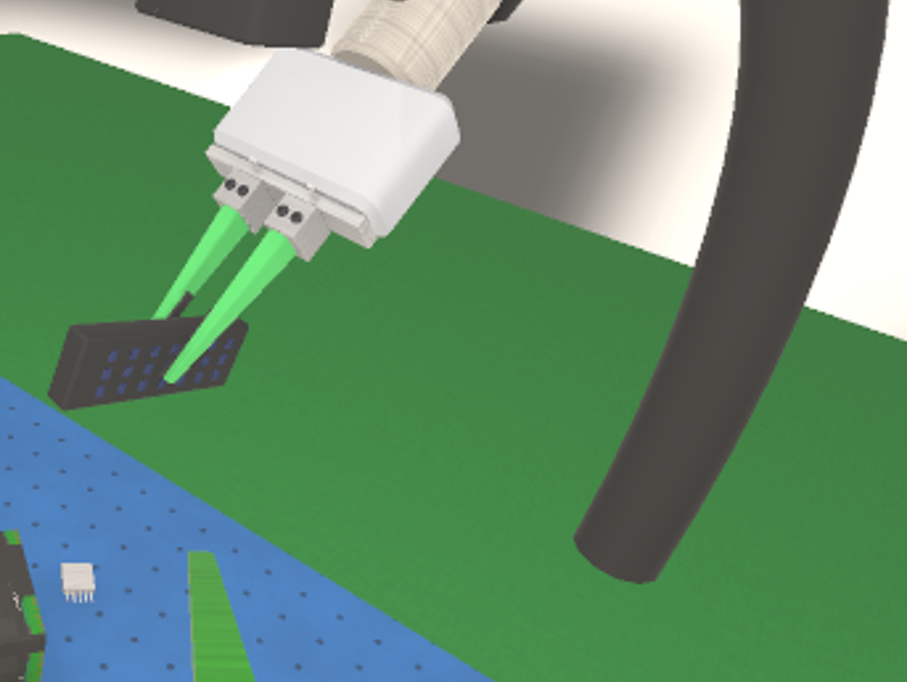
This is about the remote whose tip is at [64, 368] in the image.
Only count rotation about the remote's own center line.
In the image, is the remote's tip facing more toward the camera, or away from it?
Toward
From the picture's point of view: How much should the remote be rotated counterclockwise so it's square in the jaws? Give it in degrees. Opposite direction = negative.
4
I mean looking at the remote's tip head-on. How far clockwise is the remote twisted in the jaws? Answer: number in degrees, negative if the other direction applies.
4
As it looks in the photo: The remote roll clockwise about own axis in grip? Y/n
Yes
